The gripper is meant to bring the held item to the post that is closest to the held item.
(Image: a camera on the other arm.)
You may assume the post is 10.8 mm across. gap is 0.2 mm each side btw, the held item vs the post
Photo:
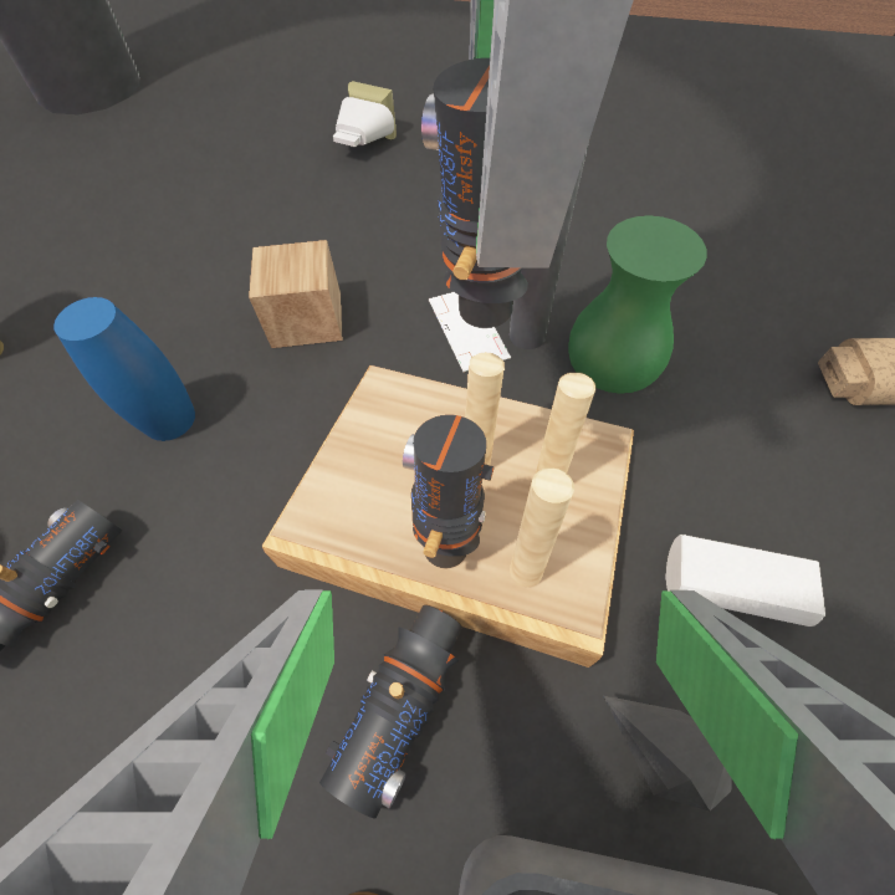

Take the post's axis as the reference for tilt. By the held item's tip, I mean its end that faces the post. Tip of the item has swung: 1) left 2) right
2
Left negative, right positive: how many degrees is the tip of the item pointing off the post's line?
4°
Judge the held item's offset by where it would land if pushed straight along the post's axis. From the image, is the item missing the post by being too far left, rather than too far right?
Yes
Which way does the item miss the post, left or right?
left
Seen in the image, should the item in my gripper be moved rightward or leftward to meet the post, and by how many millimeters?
Rightward, 2 mm
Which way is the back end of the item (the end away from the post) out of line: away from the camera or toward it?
Toward it
